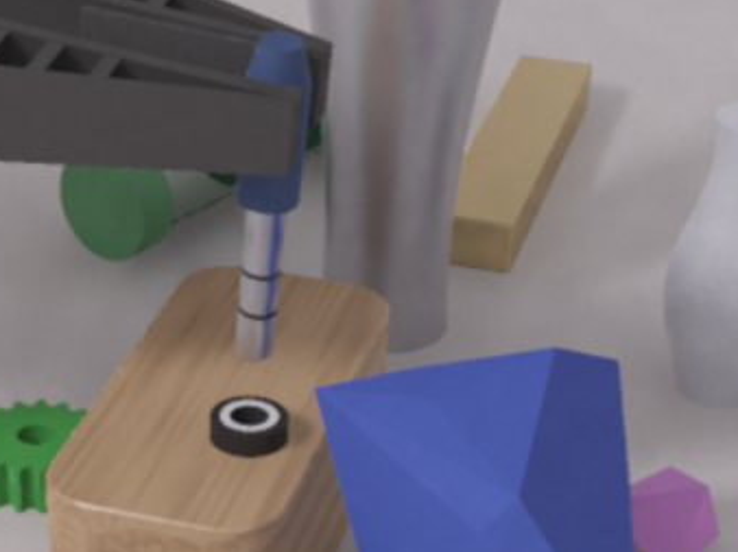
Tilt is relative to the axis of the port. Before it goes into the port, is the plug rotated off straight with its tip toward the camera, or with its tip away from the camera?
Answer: It's rotated with its tip away from the camera.
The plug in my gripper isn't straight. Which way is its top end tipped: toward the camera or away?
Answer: Toward the camera.
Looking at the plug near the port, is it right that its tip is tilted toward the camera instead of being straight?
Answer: No
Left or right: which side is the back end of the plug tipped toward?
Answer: Right
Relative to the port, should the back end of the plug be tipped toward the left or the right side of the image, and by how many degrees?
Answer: Toward the left side, 3 degrees
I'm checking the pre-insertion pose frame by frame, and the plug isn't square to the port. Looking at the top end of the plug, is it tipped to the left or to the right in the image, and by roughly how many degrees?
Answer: To the right, about 3°
